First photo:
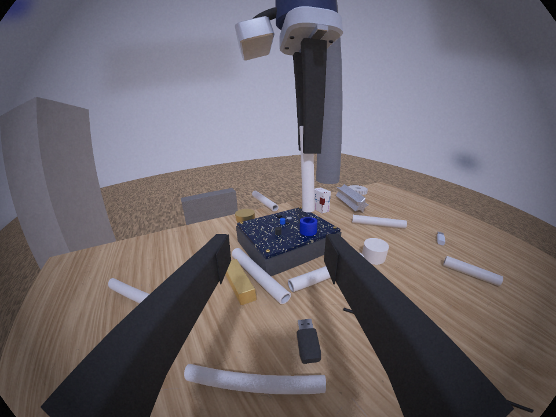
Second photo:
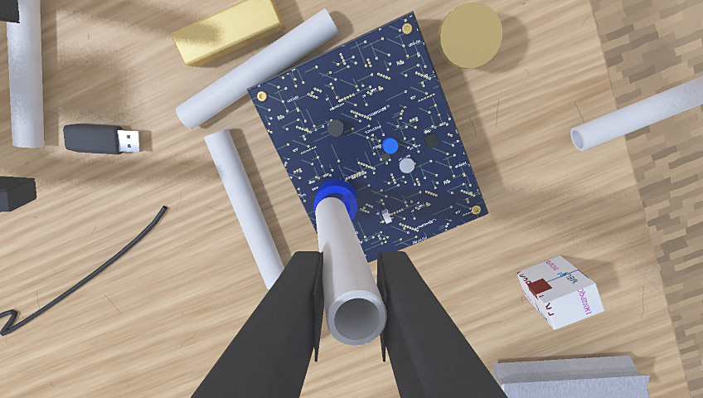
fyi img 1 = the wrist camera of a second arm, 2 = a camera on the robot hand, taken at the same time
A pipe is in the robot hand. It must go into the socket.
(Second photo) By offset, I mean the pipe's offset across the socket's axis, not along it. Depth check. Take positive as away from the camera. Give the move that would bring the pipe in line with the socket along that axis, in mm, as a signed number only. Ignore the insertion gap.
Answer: +1.2
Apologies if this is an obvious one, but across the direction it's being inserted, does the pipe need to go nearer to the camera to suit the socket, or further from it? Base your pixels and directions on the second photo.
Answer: further
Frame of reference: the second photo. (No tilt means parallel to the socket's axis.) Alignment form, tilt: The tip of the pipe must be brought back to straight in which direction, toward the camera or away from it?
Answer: The tip must be brought back 2° toward the camera.
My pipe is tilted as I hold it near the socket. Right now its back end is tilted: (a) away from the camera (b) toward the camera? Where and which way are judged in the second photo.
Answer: b
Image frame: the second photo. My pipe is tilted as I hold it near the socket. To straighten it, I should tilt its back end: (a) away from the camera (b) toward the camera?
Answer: a
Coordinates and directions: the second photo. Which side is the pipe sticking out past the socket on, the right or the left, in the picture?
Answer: left
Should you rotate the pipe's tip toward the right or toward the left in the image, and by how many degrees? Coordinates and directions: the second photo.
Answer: Toward the right, 6°
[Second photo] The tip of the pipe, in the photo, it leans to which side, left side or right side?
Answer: left
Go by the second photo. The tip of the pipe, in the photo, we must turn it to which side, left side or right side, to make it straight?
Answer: right
